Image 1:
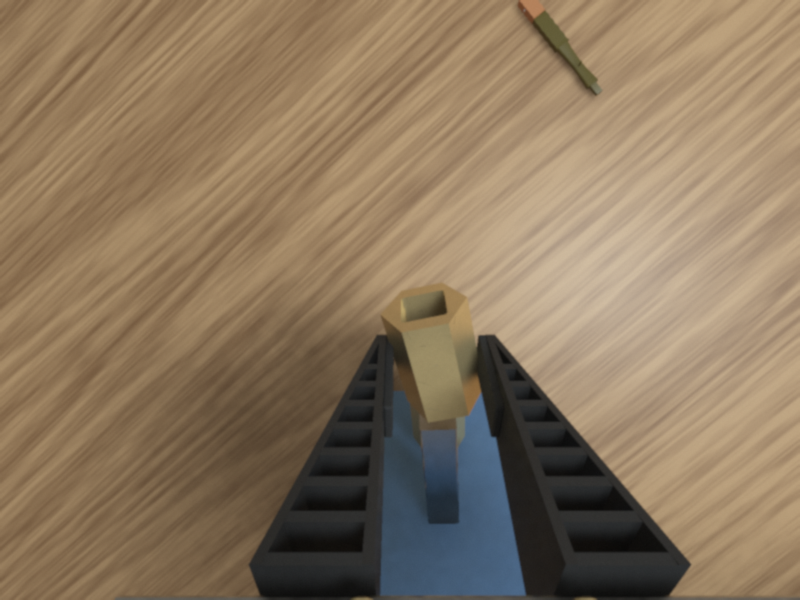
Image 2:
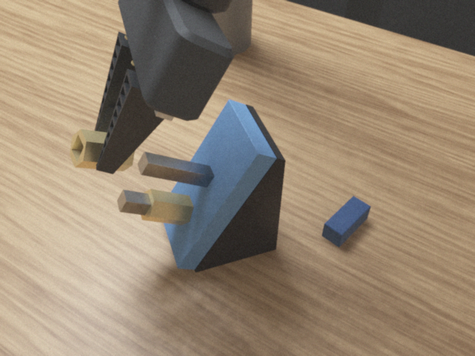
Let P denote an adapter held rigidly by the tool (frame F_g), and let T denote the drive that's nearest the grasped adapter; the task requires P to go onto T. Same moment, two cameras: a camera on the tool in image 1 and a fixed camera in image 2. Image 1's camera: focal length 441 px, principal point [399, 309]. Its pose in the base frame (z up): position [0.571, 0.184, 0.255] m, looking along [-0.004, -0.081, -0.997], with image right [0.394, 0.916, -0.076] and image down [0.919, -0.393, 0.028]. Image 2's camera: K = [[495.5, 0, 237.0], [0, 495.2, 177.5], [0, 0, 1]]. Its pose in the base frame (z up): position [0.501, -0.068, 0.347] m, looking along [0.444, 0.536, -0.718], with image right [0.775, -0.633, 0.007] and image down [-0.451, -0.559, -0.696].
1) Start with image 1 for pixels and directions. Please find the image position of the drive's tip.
[437, 416]

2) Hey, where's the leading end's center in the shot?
[445, 394]

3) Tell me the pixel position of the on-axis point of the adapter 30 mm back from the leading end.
[427, 321]

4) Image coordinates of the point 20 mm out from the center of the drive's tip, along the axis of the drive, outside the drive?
[434, 373]

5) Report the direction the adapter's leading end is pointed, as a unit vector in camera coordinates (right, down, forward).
[0.23, 0.82, 0.53]

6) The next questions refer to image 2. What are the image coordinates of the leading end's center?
[126, 153]

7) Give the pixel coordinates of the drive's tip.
[142, 163]

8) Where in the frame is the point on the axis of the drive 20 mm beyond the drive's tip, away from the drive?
[116, 157]

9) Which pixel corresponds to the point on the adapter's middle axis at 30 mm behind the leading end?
[85, 149]

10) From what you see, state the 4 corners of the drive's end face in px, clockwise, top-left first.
[144, 150], [148, 162], [140, 175], [137, 163]

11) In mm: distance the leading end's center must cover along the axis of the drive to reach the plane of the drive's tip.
13.2 mm

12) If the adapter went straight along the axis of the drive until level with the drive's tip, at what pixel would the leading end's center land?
[143, 157]

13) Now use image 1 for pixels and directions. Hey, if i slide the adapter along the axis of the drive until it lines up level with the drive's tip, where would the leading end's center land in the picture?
[446, 422]

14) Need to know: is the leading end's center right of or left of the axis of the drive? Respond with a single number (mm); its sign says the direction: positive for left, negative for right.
-3.0

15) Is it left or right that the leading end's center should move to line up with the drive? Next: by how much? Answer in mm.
Left, 3.0 mm

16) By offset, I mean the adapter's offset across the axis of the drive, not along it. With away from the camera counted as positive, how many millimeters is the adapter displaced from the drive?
-3.0 mm

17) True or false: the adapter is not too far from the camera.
True
